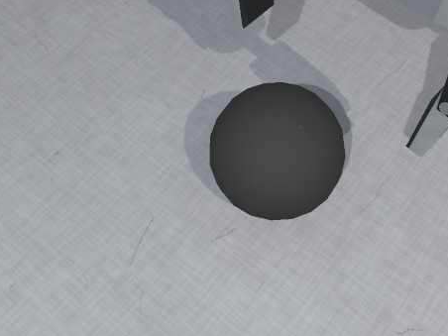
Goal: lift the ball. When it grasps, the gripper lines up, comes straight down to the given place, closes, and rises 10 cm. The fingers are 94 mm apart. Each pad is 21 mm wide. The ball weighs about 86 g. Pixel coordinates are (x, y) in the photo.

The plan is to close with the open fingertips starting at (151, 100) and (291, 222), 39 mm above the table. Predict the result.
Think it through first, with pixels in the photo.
Way in: clear.
The fingers overlap it by 23 mm from their tips.
They meet a corner or a slope.
That's too steep for friction to hold.
Answer: It slips out of the fingers as they lift.
